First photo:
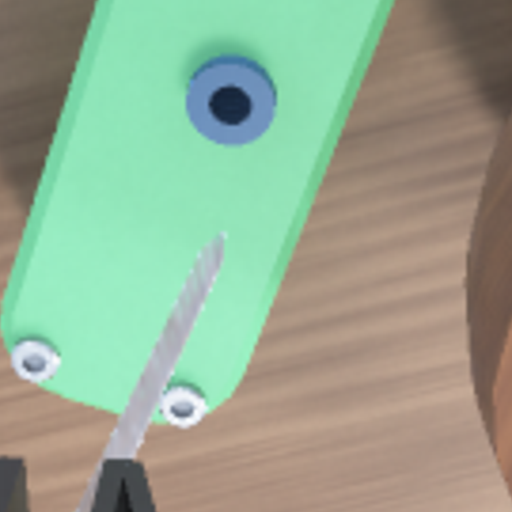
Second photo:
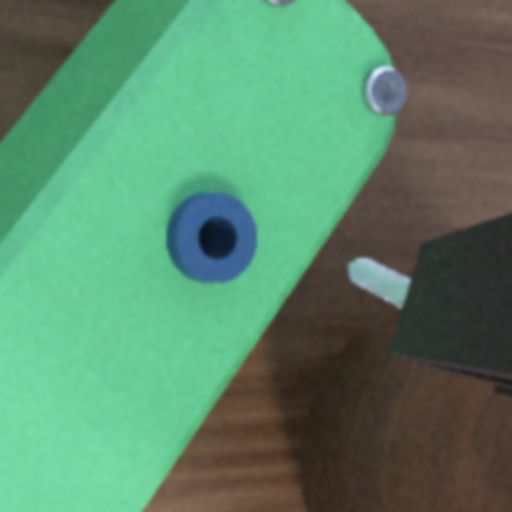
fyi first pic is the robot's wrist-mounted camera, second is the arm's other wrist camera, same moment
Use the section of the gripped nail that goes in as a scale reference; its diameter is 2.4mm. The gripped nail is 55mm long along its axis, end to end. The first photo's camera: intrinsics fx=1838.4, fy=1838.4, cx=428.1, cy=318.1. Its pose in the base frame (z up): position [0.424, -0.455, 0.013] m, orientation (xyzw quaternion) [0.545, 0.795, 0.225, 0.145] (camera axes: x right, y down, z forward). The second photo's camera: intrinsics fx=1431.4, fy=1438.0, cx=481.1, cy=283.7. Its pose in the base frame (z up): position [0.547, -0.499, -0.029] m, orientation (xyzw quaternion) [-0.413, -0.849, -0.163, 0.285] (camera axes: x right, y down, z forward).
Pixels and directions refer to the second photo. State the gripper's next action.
Tilt the gripped nail's rear end 7 deg up in the image and 16 deg away from the camera, pivoting on its tip. Move the gripped nail 2.0 mm up in the image. Then slide it straight in.
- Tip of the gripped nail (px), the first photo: (223, 231)
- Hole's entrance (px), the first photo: (230, 105)
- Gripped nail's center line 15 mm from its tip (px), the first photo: (172, 339)
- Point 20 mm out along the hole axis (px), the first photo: (214, 193)
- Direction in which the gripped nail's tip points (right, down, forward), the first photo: [0.21, -0.66, 0.72]
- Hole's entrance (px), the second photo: (217, 238)
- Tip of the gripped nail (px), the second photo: (350, 265)
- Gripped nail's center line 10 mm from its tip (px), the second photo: (385, 283)
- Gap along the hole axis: 24.3 mm
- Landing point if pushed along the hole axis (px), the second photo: (221, 258)
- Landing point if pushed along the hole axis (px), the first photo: (241, 121)
